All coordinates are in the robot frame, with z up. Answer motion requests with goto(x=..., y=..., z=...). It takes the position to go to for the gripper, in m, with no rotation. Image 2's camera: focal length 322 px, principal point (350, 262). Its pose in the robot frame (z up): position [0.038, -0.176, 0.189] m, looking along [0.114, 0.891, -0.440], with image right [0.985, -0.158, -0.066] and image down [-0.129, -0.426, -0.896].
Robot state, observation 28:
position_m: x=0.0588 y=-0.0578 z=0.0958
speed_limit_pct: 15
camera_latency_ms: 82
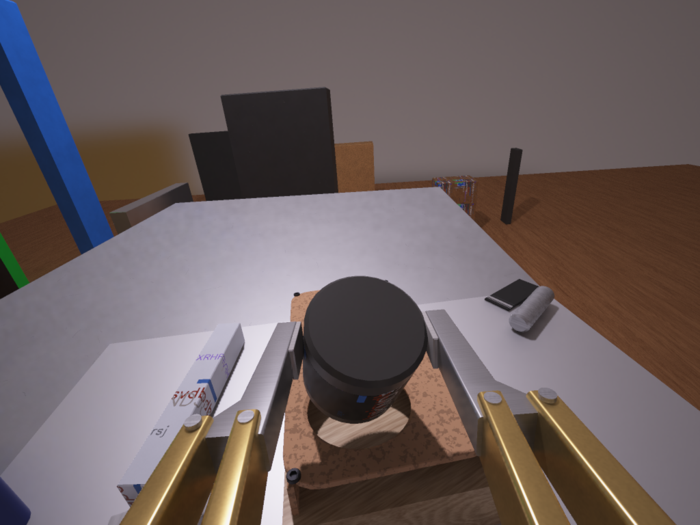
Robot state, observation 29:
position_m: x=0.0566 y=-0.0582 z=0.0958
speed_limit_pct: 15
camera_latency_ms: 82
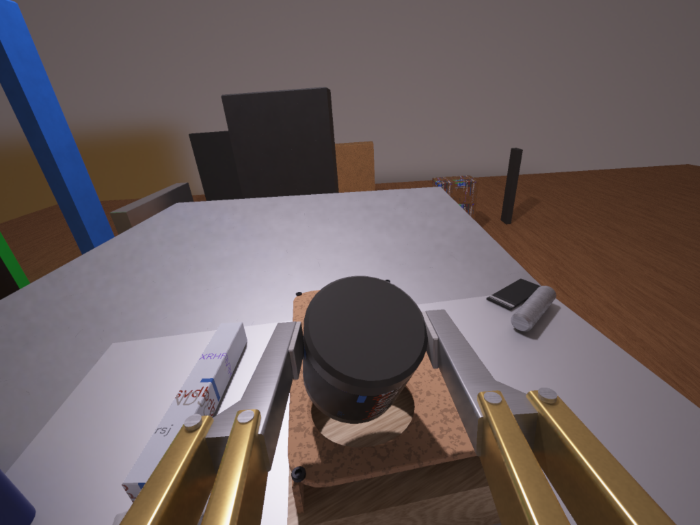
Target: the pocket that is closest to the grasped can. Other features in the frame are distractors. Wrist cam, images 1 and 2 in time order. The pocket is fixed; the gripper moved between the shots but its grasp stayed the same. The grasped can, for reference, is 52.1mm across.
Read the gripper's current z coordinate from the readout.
0.0958 m
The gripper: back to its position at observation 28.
goto(x=0.0588, y=-0.0578, z=0.0958)
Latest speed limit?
15%
